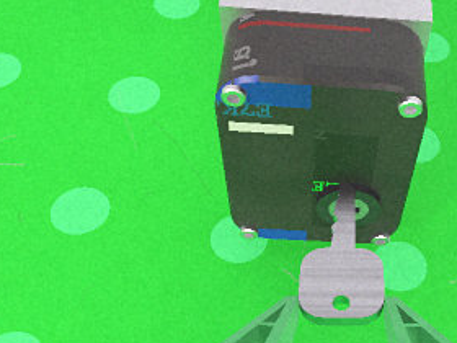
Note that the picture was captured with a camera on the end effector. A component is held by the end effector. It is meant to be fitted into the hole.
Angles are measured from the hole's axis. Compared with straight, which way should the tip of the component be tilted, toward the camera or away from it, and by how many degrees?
Toward the camera, 7°
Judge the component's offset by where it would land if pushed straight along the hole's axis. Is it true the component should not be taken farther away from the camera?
No
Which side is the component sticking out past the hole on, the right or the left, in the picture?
left
